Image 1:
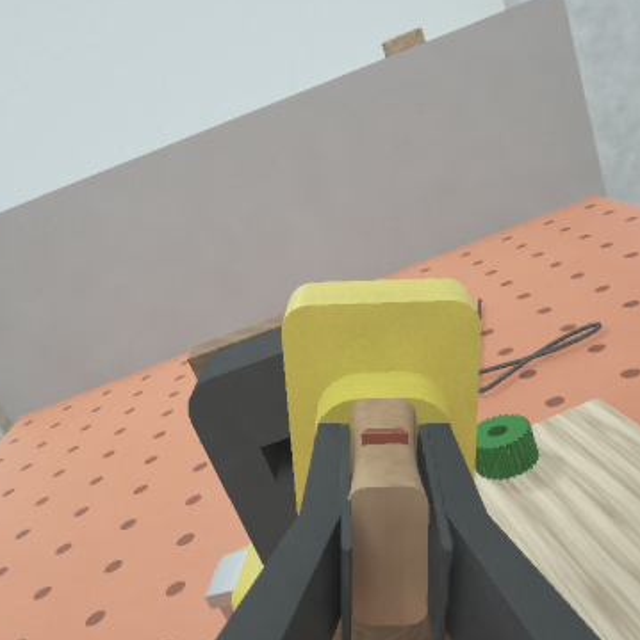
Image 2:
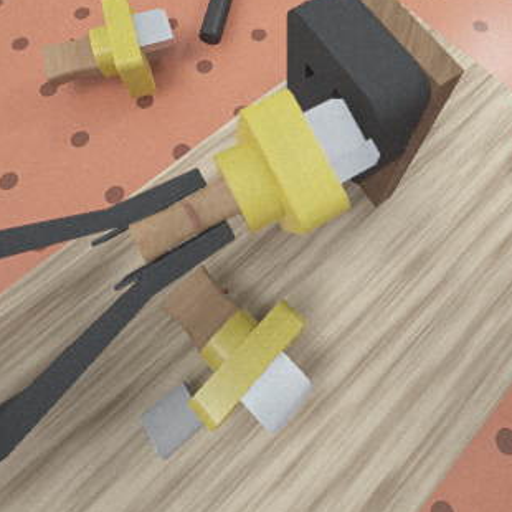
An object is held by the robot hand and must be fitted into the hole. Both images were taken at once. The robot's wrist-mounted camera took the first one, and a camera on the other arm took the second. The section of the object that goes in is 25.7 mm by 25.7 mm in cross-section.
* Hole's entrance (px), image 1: (312, 451)
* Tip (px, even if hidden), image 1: (379, 365)
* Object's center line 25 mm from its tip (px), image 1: (381, 409)
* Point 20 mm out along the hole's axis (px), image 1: (310, 487)
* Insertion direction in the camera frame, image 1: [-0.02, -0.38, 0.92]
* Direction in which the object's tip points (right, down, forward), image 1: [0.03, -0.43, 0.90]
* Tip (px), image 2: (354, 130)
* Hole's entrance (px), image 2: (323, 94)
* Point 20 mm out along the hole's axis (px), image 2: (282, 117)
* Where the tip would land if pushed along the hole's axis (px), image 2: (371, 120)
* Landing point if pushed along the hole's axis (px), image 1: (377, 355)

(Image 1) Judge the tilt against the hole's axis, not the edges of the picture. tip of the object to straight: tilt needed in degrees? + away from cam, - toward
+2.7°

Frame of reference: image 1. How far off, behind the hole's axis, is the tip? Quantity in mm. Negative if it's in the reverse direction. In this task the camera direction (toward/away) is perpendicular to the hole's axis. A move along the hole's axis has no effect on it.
-28

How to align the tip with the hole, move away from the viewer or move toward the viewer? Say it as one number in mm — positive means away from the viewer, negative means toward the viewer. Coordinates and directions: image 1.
28

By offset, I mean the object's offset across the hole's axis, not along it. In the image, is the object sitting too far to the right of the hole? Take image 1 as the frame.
Yes

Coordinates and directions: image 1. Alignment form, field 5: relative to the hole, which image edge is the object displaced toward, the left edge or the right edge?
Right edge

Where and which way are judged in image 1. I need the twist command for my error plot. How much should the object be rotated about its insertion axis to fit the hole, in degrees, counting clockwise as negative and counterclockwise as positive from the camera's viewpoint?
17.6°

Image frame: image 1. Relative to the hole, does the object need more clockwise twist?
No.

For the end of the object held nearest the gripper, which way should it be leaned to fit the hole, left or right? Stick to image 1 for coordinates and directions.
right
